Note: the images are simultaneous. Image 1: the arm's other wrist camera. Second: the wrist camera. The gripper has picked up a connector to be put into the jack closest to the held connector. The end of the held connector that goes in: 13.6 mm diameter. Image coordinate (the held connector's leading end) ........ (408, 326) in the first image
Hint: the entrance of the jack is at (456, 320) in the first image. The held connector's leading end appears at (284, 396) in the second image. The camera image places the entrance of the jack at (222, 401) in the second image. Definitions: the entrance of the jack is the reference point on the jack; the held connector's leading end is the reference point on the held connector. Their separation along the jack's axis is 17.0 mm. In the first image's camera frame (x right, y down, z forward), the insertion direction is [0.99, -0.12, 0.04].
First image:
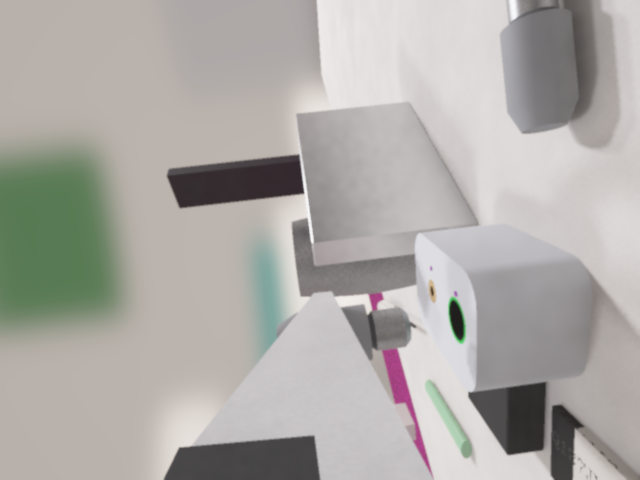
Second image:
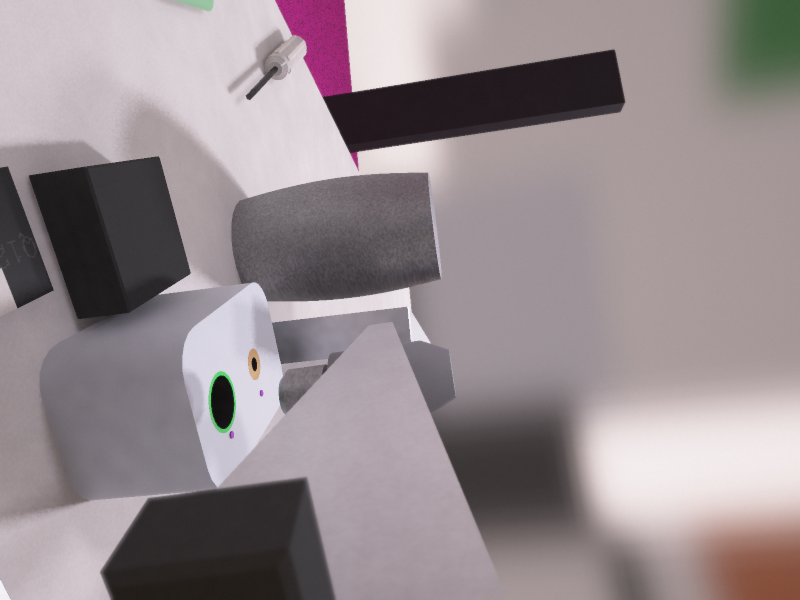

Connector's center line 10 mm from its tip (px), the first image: (379, 329)
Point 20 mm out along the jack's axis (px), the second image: (295, 394)
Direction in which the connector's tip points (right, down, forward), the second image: [-0.99, 0.15, 0.09]
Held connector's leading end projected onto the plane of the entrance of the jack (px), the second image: (222, 402)
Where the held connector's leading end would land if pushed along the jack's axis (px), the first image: (456, 319)
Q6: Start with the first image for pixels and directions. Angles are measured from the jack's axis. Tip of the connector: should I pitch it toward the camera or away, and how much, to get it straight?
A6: Away, 2.0°
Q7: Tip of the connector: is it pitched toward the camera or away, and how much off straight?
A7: Toward, 2.0°
